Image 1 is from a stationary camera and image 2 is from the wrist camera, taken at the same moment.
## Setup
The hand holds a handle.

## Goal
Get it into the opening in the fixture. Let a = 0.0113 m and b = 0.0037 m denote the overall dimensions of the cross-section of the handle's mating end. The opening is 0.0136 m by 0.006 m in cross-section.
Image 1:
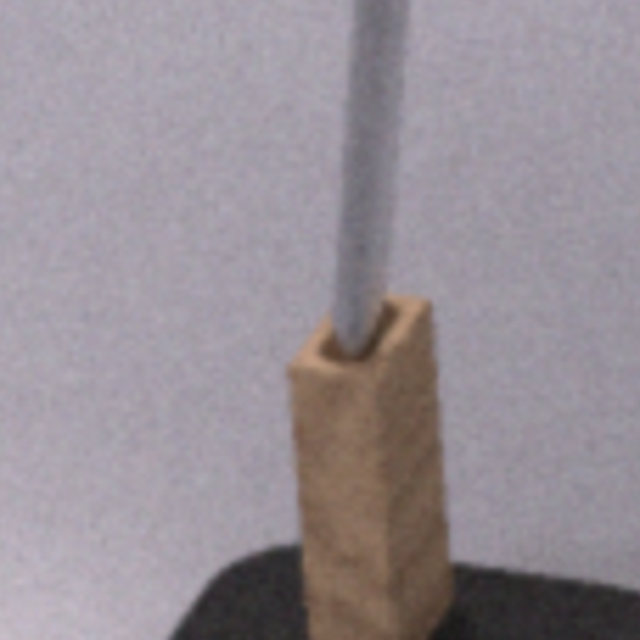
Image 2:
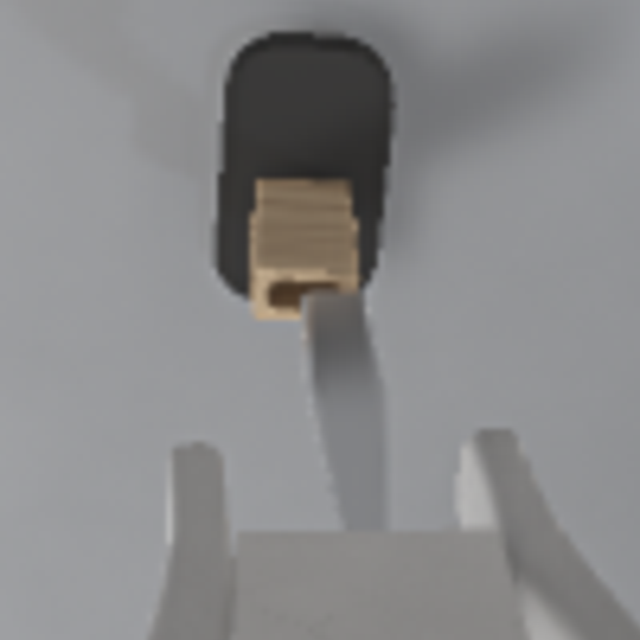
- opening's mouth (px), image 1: (359, 331)
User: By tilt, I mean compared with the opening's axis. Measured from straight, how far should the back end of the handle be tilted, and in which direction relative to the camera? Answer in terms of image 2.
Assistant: 8°, away from the camera
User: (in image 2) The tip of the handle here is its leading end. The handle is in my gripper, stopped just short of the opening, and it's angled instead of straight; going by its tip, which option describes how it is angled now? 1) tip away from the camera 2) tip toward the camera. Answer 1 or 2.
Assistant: 1
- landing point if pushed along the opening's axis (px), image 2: (332, 289)
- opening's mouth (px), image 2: (305, 296)
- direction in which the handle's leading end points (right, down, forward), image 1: [-0.07, 0.84, 0.54]
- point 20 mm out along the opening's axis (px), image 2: (308, 357)
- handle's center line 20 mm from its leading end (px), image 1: (369, 170)
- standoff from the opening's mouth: 2.1 mm
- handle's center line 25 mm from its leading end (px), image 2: (341, 353)
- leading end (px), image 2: (332, 295)
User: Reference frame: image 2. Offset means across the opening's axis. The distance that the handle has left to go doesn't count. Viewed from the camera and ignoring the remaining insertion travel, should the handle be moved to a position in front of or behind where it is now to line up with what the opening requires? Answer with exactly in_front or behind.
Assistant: behind
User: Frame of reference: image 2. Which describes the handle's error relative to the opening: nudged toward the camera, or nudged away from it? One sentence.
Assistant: It's nudged toward the camera.
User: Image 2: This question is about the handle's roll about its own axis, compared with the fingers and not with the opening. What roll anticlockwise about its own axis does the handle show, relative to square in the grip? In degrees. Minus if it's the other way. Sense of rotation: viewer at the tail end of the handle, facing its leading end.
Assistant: -1
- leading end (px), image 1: (358, 336)
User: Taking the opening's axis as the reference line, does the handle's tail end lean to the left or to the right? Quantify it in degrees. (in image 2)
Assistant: 1 degree right
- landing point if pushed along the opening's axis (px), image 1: (359, 353)
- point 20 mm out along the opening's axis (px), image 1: (346, 163)
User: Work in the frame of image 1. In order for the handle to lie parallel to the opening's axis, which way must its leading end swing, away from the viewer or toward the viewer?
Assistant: toward
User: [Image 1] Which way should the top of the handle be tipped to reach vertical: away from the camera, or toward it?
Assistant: away
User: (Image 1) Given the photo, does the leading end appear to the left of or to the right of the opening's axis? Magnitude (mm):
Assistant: 0.2 mm left
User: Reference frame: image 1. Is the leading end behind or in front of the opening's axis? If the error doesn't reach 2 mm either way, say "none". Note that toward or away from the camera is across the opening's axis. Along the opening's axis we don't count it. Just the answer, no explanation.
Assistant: in front
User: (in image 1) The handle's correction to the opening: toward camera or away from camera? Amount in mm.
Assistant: Away from camera, 4.6 mm.
